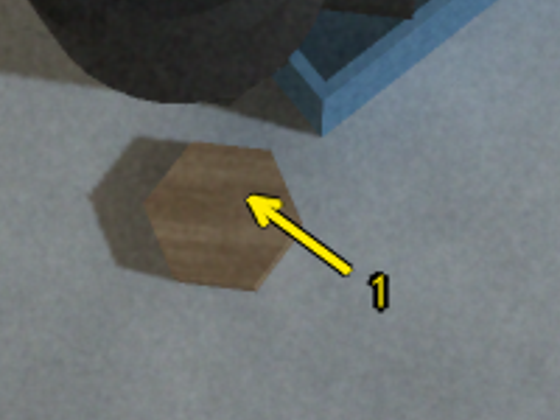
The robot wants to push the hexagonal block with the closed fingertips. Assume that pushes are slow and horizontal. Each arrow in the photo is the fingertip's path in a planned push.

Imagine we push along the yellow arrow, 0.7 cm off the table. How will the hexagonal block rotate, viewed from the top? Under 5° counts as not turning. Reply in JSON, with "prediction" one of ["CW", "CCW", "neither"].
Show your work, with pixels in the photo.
The push goes from (346, 269) to (252, 200).
In the photo, it goes mostly left.
The center of mass is at (224, 217).
The push's line passes above the center of mass.
Pushing left, above the center of mass, turns it counterclockwise.
Answer: {"prediction": "CCW"}
